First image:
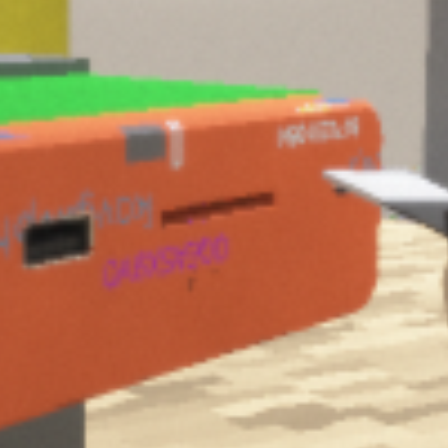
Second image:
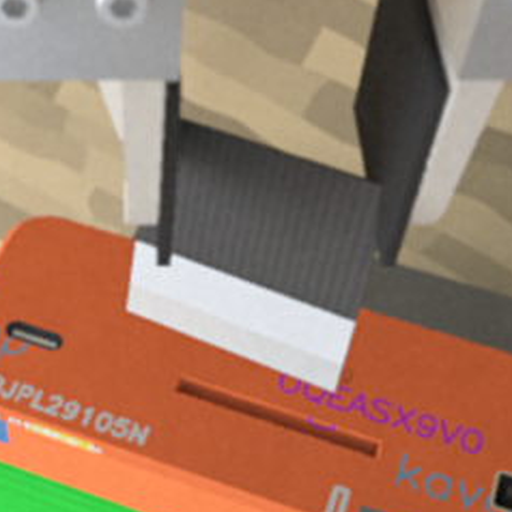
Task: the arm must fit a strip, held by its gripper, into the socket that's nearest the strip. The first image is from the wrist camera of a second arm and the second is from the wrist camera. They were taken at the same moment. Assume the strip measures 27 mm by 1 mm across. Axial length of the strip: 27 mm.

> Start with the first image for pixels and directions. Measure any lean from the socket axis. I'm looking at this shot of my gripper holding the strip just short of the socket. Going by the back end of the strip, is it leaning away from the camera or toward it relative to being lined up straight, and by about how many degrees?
Away from the camera, 4°

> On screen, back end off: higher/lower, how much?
Lower, 18°

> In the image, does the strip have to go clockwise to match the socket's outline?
No.

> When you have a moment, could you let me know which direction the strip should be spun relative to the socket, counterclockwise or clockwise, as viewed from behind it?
Counterclockwise

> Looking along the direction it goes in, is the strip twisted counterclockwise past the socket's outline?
No.

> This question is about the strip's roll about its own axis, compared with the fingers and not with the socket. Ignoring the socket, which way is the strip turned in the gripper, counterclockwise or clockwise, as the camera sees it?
It's turned clockwise in the gripper.

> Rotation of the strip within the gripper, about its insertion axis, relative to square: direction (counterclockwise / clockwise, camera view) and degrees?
clockwise, 28°

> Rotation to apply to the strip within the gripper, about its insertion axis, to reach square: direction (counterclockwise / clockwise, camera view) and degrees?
counterclockwise, 28°

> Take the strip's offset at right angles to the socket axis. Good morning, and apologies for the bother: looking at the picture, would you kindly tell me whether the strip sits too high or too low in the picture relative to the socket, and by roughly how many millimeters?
Too high, by 7.5 mm

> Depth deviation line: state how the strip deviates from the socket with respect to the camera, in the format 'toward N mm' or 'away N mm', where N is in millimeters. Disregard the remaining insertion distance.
away 5.3 mm

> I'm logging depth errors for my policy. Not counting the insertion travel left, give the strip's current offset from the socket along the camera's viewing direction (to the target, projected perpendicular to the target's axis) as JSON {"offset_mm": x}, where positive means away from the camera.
{"offset_mm": 5.3}

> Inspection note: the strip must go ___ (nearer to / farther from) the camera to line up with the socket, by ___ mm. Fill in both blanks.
Nearer to, 5.3 mm
